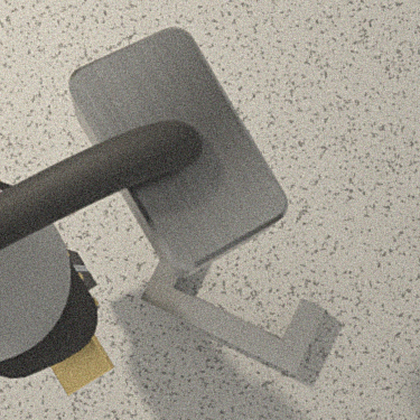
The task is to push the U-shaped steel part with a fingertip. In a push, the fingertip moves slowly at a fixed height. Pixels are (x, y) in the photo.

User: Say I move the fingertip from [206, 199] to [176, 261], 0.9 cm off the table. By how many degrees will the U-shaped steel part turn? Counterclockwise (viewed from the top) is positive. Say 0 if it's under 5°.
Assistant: 17
